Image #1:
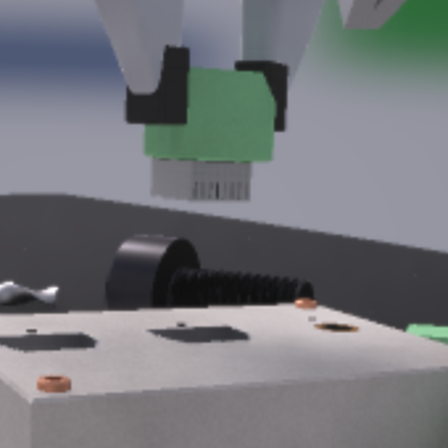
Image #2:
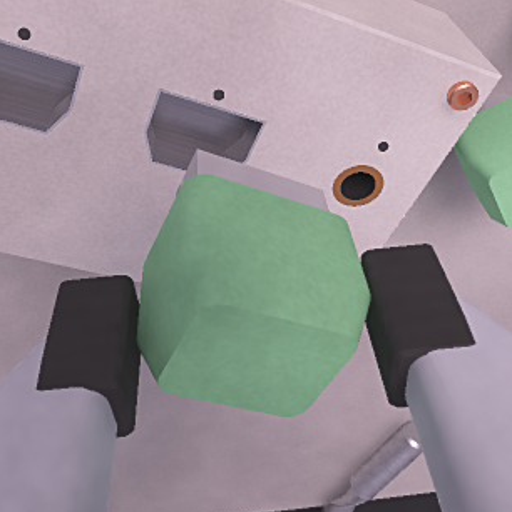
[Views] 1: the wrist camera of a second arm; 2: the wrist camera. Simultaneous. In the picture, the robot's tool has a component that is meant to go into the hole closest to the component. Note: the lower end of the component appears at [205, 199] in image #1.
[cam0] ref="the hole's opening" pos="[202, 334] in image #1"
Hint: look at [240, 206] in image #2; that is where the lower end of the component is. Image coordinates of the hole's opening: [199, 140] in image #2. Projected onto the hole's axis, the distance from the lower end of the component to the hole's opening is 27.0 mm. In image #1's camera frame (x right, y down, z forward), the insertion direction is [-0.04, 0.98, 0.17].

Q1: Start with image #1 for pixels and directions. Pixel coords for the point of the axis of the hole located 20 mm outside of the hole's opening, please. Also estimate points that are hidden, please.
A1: [207, 236]
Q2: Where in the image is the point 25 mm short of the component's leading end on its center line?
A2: [210, 79]
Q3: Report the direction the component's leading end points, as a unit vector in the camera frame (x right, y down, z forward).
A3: [-0.04, 0.98, 0.17]
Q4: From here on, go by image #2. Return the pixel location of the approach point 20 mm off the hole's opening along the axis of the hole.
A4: [200, 209]
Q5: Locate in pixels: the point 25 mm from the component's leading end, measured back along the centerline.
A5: [255, 353]
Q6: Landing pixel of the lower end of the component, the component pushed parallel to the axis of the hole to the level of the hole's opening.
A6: [230, 111]
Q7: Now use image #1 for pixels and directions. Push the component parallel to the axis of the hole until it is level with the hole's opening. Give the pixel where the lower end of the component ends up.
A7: [199, 327]
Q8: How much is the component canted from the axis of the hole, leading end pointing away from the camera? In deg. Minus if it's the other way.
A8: 0
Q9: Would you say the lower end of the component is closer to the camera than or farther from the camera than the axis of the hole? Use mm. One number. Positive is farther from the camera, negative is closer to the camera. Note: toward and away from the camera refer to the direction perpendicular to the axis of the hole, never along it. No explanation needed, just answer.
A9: 8
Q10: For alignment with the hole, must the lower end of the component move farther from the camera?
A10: no
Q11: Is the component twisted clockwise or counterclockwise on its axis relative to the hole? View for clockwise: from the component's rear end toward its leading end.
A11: clockwise
